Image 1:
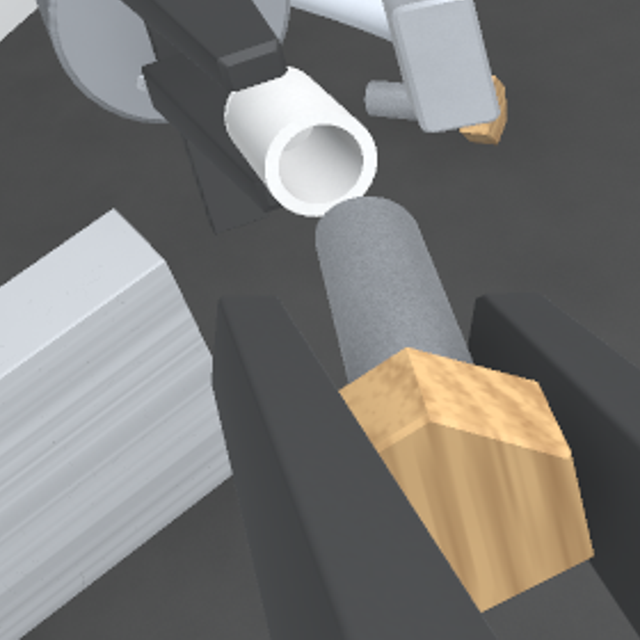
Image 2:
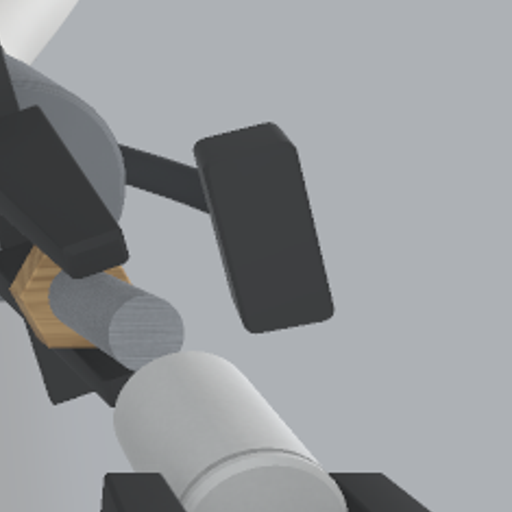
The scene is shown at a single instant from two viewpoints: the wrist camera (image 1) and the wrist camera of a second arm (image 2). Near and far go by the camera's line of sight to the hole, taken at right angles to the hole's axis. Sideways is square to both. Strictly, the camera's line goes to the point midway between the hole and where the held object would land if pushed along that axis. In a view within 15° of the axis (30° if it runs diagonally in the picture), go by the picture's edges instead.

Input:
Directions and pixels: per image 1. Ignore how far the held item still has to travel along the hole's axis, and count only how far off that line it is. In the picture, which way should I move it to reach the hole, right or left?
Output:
right
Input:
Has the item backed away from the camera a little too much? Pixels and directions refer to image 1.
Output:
No
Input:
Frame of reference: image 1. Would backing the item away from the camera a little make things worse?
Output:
No
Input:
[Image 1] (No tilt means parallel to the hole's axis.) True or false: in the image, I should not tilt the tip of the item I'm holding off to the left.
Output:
False
